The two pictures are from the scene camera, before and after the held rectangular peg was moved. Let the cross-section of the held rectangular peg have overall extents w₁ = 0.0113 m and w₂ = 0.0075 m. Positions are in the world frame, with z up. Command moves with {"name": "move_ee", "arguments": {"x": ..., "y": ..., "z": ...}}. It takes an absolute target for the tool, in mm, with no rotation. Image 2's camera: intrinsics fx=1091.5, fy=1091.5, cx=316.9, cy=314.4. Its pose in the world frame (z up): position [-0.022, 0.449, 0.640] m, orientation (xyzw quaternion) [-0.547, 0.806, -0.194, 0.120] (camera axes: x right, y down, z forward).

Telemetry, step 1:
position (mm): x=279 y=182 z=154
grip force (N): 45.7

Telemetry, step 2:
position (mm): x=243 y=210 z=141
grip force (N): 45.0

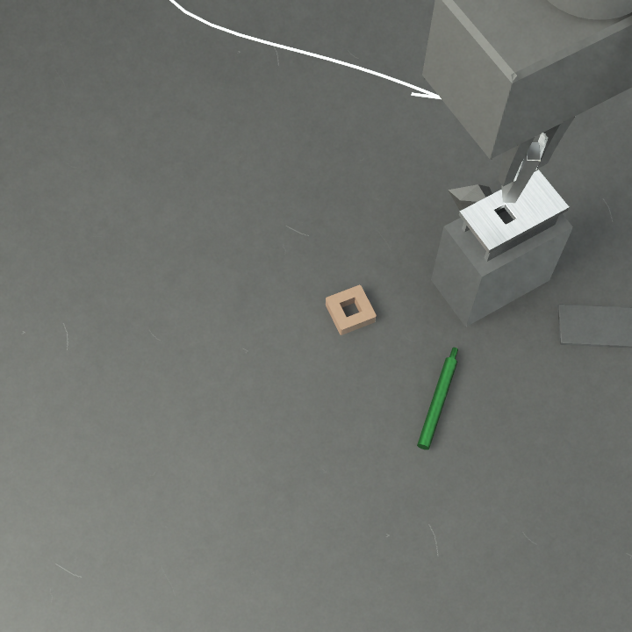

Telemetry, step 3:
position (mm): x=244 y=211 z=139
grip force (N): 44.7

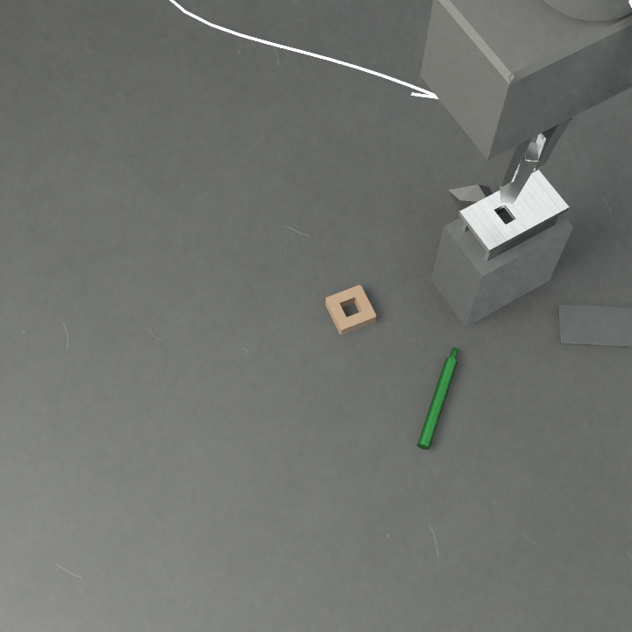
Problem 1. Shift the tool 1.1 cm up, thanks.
{"name": "move_ee", "arguments": {"x": 244, "y": 211, "z": 150}}
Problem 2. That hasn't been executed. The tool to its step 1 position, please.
{"name": "move_ee", "arguments": {"x": 279, "y": 182, "z": 154}}
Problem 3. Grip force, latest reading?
44.7 N
